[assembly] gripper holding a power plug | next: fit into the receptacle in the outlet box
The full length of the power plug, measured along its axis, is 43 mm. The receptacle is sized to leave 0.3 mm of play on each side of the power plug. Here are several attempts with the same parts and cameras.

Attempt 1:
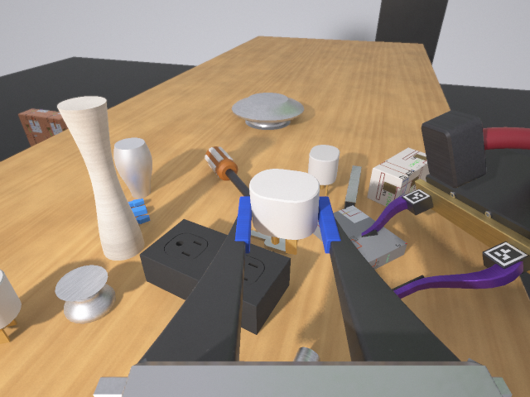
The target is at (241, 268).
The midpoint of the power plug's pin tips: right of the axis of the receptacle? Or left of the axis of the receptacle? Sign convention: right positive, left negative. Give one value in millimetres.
+26.9

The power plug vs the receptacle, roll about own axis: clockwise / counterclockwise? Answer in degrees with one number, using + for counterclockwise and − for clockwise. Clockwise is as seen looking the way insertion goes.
+12

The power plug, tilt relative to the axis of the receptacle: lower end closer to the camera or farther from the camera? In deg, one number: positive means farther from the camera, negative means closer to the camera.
+5

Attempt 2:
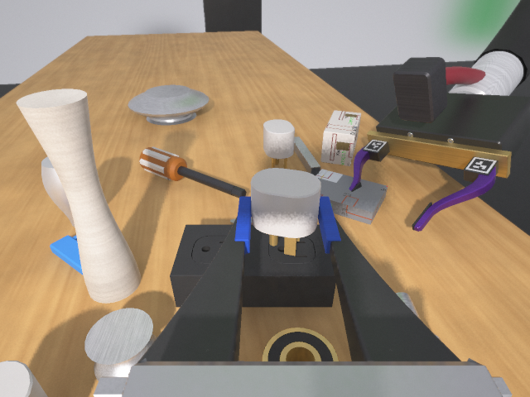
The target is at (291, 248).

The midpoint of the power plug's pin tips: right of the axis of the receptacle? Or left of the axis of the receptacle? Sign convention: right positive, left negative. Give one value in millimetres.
-5.0

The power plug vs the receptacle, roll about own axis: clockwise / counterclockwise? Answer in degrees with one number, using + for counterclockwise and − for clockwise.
-15

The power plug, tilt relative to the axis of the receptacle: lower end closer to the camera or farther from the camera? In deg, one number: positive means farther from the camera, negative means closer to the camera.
0

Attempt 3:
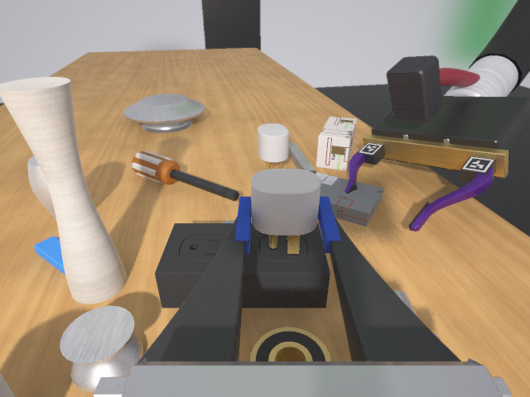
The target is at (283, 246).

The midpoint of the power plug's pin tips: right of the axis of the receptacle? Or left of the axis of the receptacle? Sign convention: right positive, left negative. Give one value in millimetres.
+0.1

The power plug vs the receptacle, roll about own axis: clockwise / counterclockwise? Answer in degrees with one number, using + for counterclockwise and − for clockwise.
0

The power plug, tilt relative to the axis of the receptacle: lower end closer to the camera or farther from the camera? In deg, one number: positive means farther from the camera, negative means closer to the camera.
0

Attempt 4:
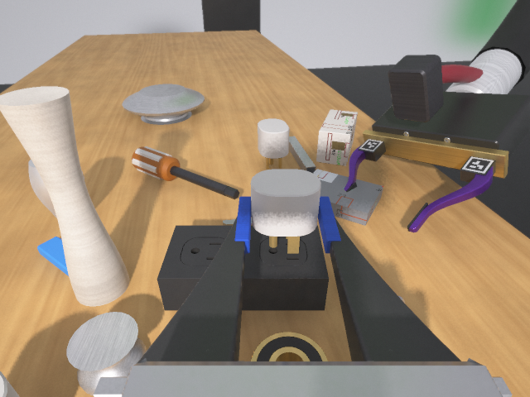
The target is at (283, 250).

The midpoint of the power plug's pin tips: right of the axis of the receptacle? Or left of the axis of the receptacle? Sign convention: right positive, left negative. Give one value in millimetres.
0.0

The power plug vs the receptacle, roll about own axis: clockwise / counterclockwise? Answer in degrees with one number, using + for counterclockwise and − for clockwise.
0

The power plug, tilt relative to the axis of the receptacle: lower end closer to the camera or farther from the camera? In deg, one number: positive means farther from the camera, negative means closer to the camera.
0

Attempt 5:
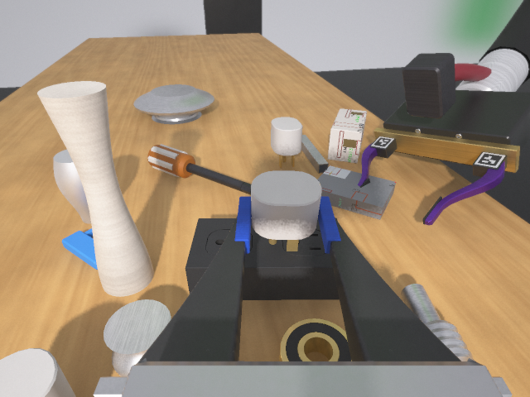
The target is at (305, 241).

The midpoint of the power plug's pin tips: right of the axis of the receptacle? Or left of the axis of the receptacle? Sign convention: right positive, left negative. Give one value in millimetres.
-13.4

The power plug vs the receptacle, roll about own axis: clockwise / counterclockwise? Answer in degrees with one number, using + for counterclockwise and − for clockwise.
-1

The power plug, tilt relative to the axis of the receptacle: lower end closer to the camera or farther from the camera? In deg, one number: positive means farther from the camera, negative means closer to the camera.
+10

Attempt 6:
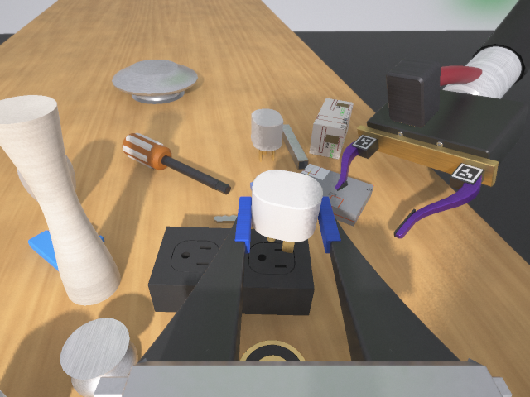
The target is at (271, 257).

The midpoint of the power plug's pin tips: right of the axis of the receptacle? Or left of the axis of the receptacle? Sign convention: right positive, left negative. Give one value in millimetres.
+4.6

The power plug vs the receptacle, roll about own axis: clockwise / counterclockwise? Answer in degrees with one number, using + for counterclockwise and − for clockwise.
-13

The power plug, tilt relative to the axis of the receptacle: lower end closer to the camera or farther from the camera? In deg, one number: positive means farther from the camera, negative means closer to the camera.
+5

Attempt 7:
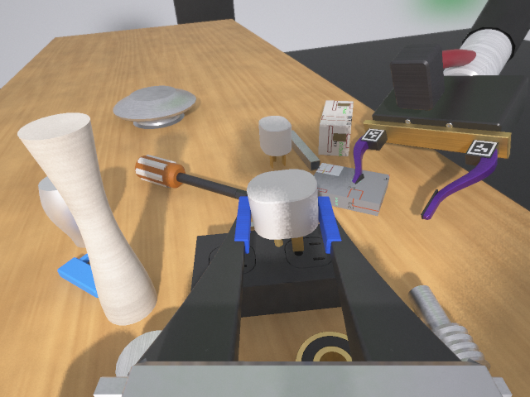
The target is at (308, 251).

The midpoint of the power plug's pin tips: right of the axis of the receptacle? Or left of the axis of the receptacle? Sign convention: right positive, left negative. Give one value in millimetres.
-11.5

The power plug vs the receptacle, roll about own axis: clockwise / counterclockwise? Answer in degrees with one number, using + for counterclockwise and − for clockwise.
-5

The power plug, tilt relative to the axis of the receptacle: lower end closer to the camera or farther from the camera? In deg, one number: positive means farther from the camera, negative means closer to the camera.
+4
